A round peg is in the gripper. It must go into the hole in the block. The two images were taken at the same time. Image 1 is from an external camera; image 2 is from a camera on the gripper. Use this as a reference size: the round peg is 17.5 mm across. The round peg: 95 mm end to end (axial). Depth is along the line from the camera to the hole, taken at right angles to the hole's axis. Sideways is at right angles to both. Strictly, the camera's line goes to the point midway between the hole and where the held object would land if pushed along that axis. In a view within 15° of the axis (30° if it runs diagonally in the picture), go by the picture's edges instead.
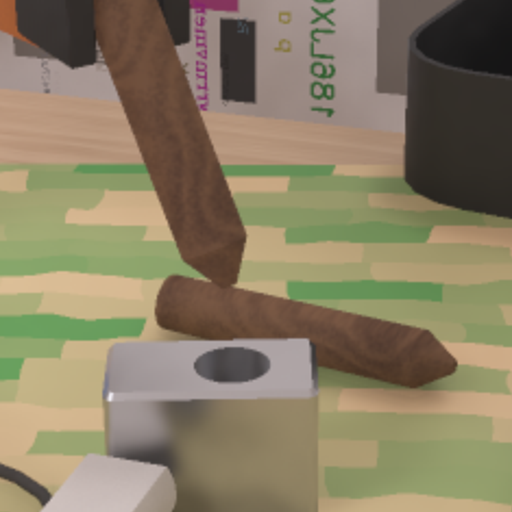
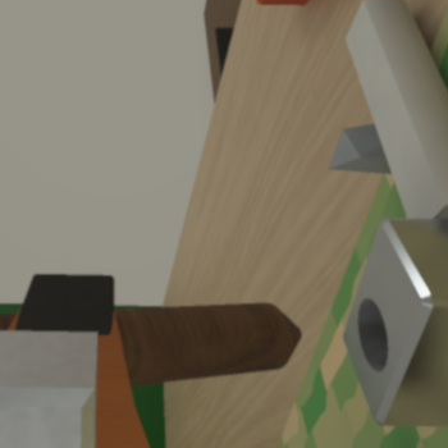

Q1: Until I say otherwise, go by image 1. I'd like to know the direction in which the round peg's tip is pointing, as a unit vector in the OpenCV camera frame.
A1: [0.37, 0.92, 0.13]
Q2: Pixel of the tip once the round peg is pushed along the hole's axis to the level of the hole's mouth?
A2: (231, 364)
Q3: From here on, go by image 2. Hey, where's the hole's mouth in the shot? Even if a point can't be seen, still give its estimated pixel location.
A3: (372, 334)
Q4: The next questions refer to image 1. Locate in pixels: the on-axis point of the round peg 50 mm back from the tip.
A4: (158, 101)
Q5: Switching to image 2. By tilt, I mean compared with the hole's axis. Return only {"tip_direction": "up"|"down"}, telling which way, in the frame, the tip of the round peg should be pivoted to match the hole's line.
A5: {"tip_direction": "down"}
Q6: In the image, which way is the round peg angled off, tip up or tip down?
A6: Tip up
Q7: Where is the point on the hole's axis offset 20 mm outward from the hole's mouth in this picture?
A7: (304, 332)
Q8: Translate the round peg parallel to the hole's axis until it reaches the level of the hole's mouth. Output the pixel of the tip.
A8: (373, 334)
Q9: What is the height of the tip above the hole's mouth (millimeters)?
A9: 22.5 mm
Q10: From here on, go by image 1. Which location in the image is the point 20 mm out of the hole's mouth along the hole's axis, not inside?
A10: (230, 295)
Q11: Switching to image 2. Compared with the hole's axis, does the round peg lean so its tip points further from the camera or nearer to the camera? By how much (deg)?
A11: Further, 28°
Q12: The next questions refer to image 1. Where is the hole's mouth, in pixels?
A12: (232, 364)
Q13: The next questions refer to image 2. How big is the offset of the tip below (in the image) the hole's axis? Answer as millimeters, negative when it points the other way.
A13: 0.2
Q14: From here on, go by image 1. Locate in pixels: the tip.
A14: (229, 286)
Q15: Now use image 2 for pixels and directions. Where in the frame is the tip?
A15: (296, 333)
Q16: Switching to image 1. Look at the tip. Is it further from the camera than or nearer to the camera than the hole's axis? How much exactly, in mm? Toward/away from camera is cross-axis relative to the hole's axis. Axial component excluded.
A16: Further, 0.5 mm
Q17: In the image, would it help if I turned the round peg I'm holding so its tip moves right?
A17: No
